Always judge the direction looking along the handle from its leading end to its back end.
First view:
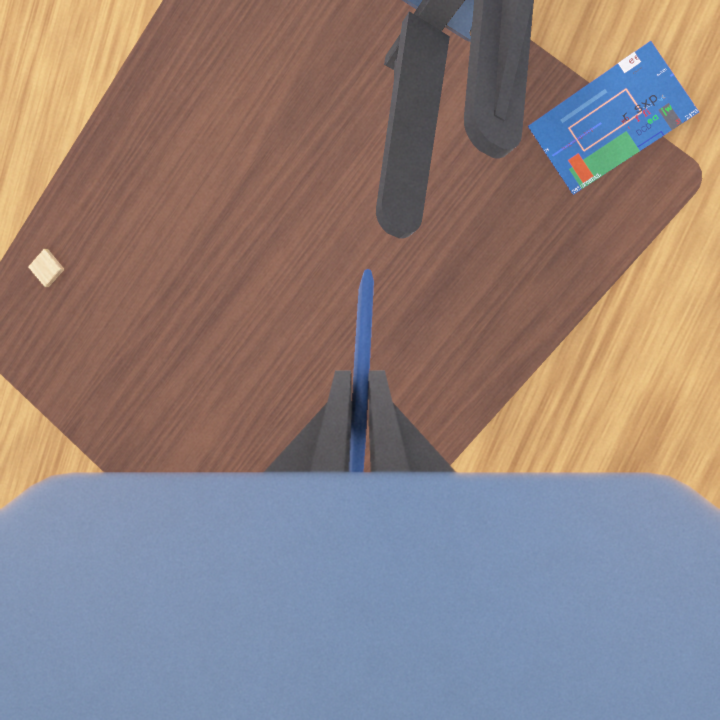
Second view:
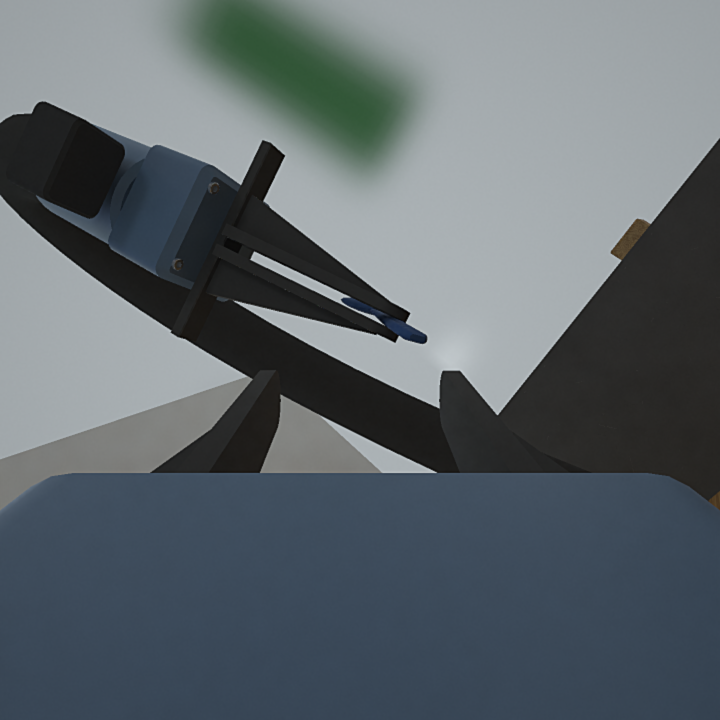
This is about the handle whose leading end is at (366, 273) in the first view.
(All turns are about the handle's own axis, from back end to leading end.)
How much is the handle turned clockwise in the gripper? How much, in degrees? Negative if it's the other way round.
-11.6
